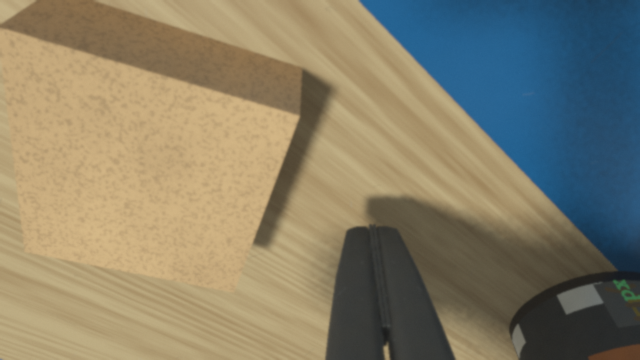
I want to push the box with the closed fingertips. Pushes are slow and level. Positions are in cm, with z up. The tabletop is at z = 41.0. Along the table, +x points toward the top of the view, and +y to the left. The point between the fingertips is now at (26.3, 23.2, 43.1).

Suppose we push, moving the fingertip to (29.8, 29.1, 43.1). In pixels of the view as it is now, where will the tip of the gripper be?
(169, 149)

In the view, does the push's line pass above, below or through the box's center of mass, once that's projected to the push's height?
Above it

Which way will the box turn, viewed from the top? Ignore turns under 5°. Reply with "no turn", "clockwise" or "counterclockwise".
counterclockwise
